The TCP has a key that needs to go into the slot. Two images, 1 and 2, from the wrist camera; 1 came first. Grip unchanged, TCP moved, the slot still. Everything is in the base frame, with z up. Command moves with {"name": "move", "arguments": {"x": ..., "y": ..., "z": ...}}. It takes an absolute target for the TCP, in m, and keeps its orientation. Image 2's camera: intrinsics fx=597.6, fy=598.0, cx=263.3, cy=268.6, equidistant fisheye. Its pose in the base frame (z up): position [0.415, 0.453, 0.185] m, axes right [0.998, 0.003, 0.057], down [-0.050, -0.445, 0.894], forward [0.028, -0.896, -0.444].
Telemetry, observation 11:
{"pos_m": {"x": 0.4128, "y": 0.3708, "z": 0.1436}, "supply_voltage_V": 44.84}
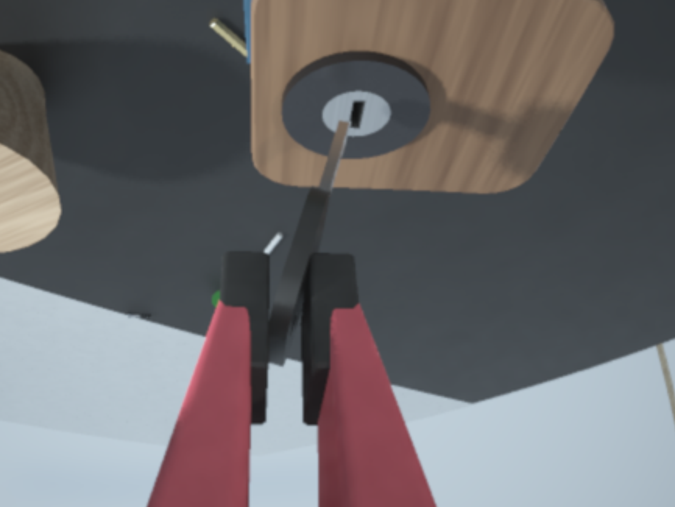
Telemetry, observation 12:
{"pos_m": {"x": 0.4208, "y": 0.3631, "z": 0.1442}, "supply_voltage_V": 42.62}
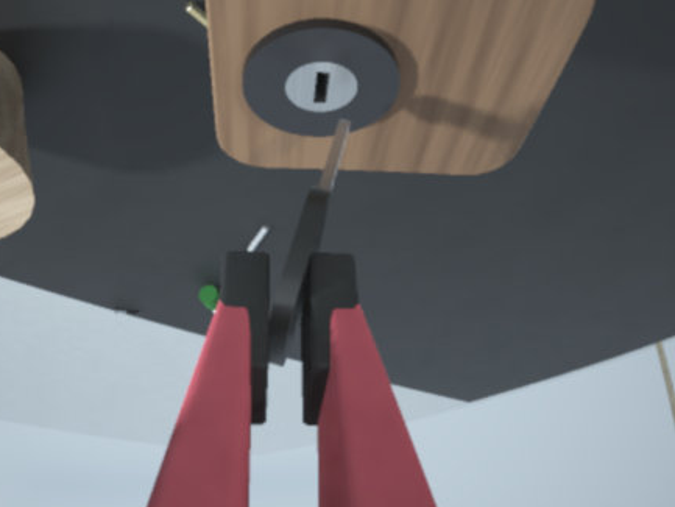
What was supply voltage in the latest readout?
42.62 V
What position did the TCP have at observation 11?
{"x": 0.4128, "y": 0.3708, "z": 0.1436}
